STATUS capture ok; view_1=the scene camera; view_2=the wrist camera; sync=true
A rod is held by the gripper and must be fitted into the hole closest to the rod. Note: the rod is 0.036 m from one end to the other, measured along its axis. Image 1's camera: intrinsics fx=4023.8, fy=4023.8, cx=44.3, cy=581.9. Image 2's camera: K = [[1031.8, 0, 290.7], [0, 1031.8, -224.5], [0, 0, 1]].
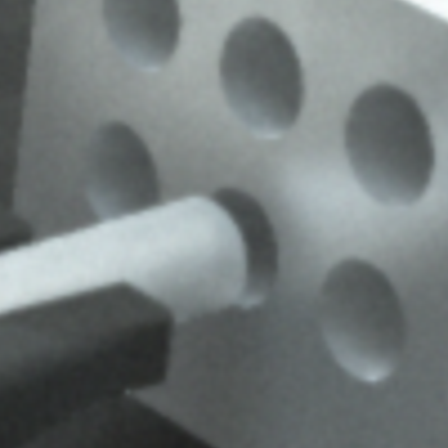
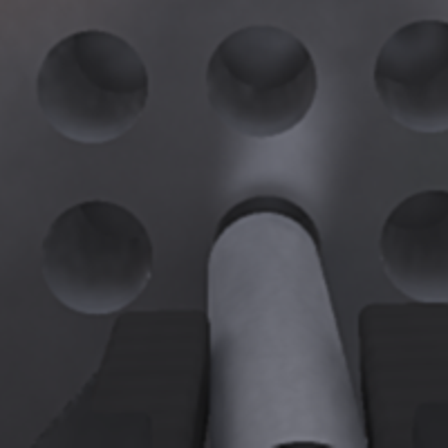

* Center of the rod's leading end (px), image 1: [204, 254]
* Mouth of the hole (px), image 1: [237, 247]
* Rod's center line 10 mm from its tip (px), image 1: [126, 278]
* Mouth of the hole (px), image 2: [266, 252]
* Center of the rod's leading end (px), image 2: [263, 269]
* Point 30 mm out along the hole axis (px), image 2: [256, 438]
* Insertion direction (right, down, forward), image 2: [0.00, 0.03, 1.00]
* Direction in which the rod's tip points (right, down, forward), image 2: [-0.09, 0.04, 1.00]
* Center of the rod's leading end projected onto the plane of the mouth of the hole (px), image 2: [264, 251]
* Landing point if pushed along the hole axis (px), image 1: [236, 245]

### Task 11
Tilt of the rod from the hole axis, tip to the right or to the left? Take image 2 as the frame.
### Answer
Left

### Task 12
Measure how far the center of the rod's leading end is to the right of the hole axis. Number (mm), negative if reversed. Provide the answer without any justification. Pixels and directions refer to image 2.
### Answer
-0.1

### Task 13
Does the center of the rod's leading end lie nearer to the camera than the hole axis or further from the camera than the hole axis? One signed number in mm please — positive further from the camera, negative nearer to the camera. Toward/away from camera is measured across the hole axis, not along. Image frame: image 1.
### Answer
0.1
